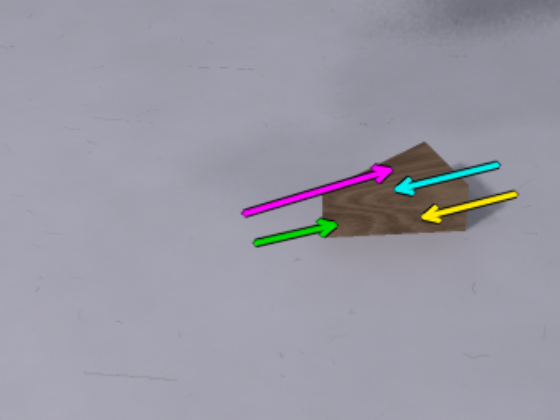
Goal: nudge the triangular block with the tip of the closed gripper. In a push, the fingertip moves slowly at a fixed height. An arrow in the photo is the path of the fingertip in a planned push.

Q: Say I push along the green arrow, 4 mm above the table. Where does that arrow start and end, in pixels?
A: From [256, 243] to [334, 225]

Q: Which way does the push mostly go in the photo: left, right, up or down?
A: right

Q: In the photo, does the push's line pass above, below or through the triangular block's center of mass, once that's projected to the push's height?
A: Through it

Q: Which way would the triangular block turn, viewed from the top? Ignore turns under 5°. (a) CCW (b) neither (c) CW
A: b
